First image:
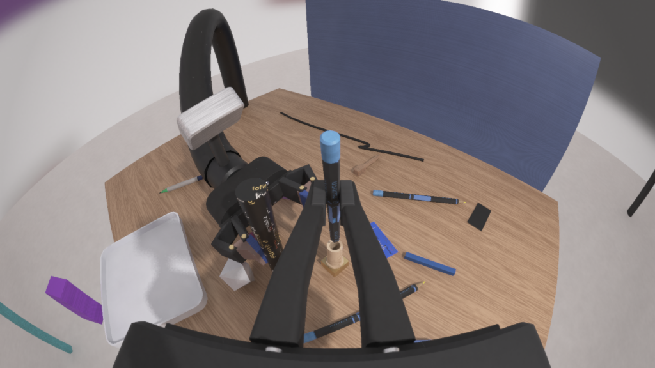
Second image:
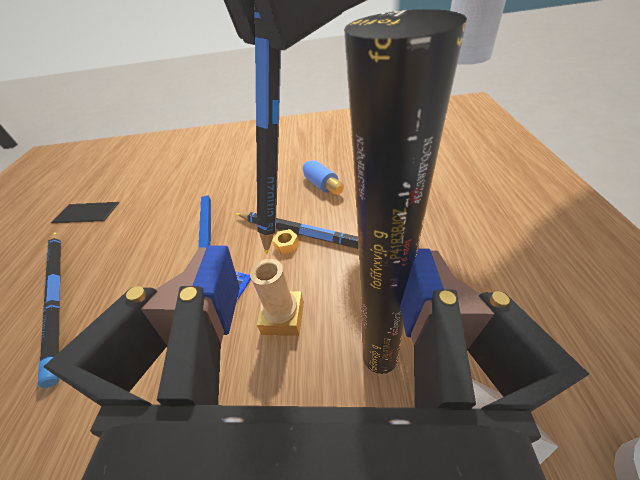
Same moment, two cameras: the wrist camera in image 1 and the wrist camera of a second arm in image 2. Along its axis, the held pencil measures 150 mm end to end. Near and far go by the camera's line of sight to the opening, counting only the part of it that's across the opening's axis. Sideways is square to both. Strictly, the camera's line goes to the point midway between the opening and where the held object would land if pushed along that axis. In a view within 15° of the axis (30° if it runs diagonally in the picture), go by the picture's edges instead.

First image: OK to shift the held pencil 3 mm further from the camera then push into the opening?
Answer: Not yet. Swing the held pencil's top 15.7° further from the camera, pivoting on its bottom. Then make that move, and push it straight in.
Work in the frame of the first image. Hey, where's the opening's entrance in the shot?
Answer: (334, 245)
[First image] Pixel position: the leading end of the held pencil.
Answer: (335, 242)
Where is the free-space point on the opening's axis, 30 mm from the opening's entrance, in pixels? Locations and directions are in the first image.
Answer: (334, 228)
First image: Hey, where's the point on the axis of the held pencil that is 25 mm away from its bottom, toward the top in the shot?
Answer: (334, 234)
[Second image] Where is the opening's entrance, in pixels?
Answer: (266, 271)
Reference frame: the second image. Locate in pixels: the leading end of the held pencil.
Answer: (266, 254)
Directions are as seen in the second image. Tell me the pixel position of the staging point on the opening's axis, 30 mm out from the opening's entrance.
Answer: (250, 227)
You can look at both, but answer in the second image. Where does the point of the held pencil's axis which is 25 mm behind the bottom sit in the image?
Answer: (267, 209)
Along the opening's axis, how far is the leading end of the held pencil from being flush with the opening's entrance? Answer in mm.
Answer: 10 mm
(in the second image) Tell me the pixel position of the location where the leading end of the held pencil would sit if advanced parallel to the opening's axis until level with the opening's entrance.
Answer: (271, 266)
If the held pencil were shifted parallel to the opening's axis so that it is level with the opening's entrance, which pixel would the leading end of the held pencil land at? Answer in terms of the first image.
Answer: (335, 248)
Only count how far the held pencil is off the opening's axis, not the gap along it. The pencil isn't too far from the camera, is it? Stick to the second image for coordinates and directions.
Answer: Yes, it is.
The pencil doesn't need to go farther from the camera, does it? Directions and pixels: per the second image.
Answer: No, it doesn't.
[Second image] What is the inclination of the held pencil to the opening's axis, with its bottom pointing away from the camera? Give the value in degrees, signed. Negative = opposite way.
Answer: -4.8
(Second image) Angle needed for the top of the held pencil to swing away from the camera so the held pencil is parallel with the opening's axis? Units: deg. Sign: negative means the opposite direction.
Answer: -4.8
